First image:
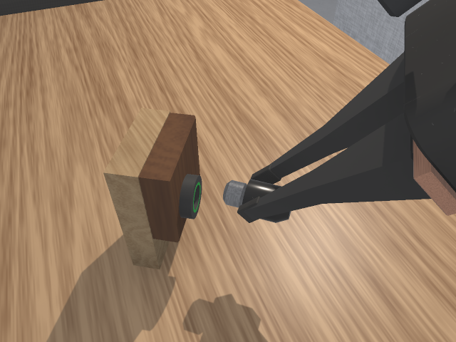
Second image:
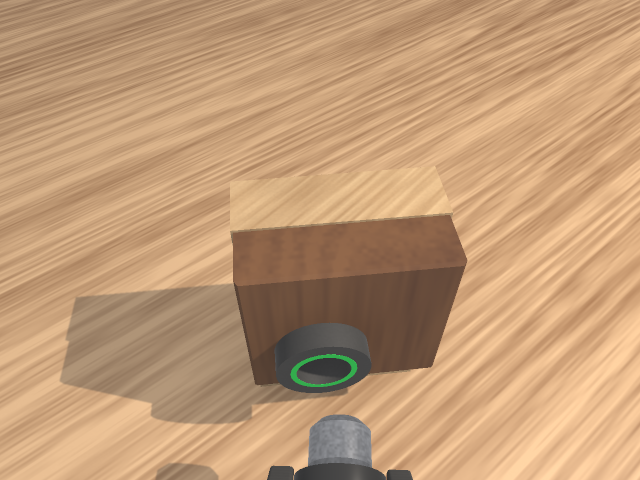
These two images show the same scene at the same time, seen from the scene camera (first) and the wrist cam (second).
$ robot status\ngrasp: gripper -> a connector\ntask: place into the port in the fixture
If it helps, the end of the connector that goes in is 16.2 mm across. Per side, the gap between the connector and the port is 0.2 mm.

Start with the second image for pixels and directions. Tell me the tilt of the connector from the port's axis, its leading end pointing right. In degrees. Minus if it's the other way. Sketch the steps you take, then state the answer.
Leading end at [340, 422]
10 mm back along its center line: [339, 461]
If it were straight, that would be at [345, 461]
The difference has a component of 5.6 px left
At about 3.94 px/mm, that's 5.6 / 3.94 = 1.4 mm
Its rear end leans asin(1.4 / 10) = 8° that way, so its leading end points right
Answer: 8
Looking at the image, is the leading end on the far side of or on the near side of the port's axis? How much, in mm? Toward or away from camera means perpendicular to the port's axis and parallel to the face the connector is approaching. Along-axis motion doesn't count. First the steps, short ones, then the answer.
The second image: leading end at [340, 422], port at [324, 371]
The first image: leading end at [225, 191], port at [196, 197]
Let g be the gap along the axis, d the offset away from the second image's camera, and s the offset to the right in the second image
s ≈ 2.6 mm
In the second image it looks 13.7 mm out along the axis: 0.89 g + 0.45 d = 13.7
In the first image it looks -6.1 mm across the axis (down is positive): 0.59 d - 0.81 s = -6.1
Solving: g = 18.8 mm, d = -6.8 mm
Answer: near side, 6.8 mm
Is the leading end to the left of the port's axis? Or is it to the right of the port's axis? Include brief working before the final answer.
Leading end at [340, 422], port at [324, 371]
Gap along the axis ≈ 18.9 mm
Pushed straight in, it lands at [331, 359]
Its miss has a component of 8.9 px right
Scale that way ≈ 3.39 px/mm
Offset = 8.9 / 3.39 = 2.6 mm
Answer: right
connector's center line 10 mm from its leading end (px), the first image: [240, 195]
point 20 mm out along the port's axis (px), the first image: [226, 201]
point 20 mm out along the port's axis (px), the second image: [332, 437]
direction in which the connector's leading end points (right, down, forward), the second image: [0.03, -0.75, 0.66]
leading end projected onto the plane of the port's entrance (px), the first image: [197, 187]
